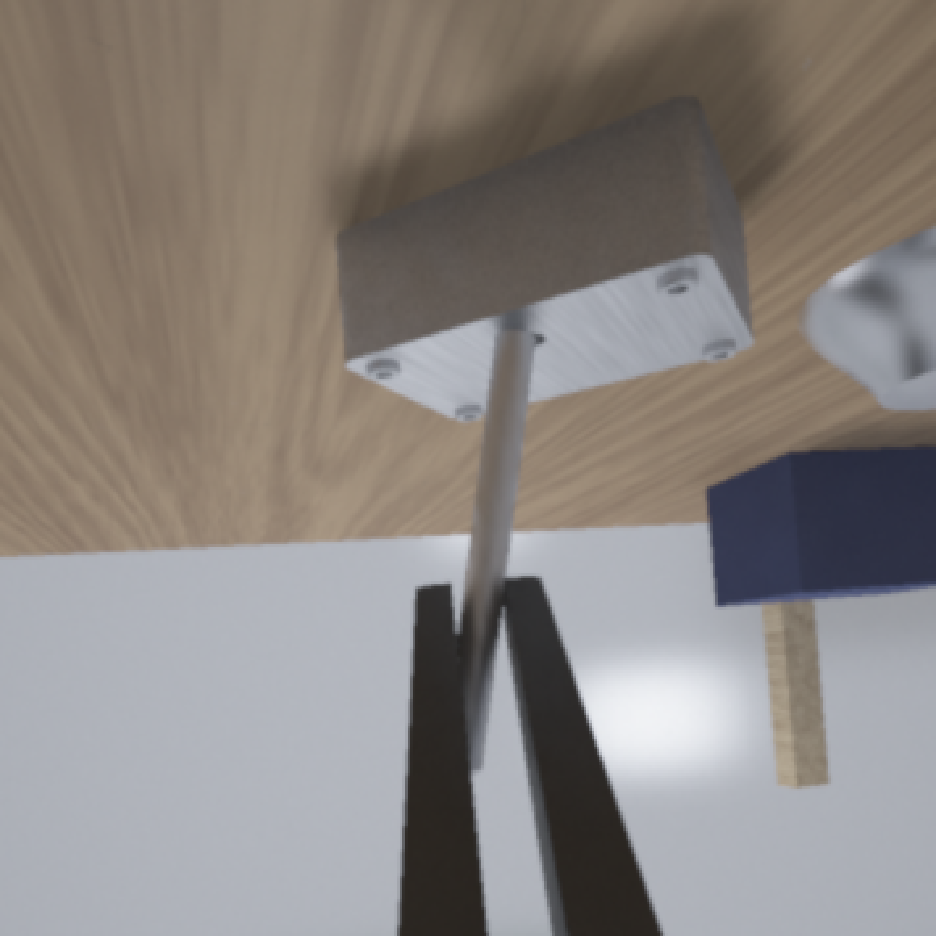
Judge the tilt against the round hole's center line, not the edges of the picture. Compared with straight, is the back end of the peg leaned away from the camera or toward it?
Toward the camera

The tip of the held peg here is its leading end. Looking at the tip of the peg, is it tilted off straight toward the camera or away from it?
Away

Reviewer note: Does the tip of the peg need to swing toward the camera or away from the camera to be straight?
The tip needs to swing 2° toward the camera.

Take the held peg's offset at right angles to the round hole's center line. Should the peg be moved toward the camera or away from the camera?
away from the camera

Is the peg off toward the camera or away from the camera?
toward the camera

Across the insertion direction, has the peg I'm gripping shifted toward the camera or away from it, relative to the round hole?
It has shifted toward the camera.

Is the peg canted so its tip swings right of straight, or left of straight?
Right

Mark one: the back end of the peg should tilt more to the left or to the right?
right

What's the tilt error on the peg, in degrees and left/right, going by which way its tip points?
12° right

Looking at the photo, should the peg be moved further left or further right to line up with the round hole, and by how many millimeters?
Further right, 1.3 mm
